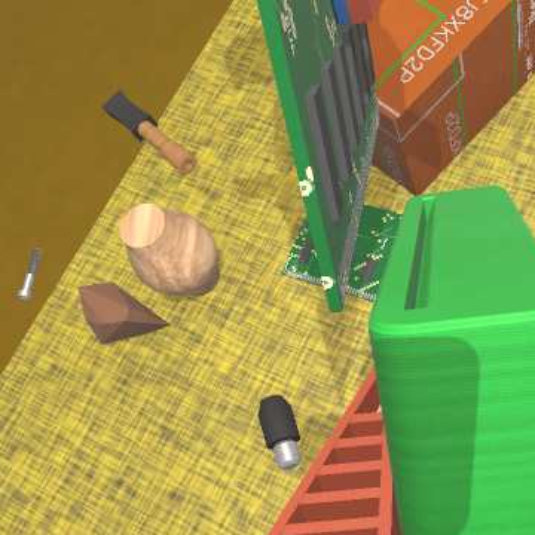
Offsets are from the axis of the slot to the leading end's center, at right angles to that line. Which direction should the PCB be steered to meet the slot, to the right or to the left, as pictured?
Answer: It should be steered to the right.

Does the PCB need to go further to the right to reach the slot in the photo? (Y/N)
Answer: Y

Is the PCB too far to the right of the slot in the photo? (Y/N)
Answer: N

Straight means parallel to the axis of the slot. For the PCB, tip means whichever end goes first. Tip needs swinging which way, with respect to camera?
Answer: Toward the camera.
